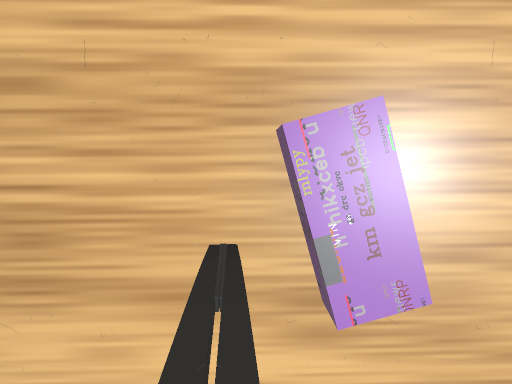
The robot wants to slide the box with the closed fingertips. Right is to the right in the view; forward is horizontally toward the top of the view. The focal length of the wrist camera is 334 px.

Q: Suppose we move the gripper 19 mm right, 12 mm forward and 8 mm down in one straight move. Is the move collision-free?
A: Yes

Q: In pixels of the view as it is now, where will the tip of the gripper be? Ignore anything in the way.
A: (270, 217)

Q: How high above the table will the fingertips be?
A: 11 mm

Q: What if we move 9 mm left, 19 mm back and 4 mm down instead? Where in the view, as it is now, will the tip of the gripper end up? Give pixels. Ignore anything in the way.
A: (202, 292)

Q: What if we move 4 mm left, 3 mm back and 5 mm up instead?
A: (211, 260)
